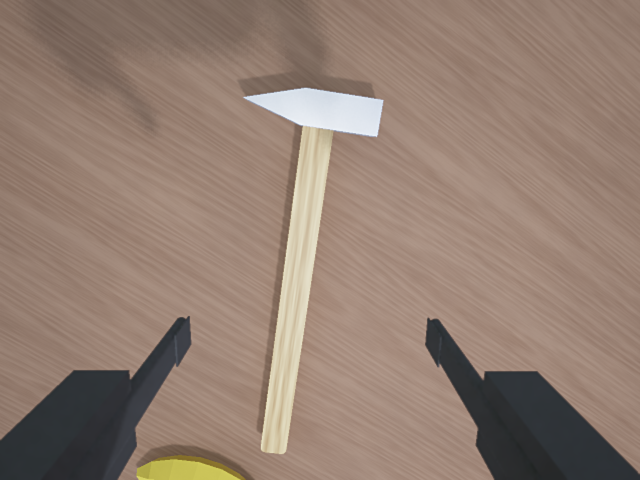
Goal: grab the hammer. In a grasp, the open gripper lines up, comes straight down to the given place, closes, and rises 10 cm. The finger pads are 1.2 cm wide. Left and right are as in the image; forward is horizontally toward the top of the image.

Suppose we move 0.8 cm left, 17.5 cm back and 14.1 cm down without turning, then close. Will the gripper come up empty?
Yes.

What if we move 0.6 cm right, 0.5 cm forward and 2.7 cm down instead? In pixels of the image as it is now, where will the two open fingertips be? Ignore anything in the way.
[220, 292] and [423, 293]

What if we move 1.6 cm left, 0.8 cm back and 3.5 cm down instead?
[179, 313] and [371, 314]
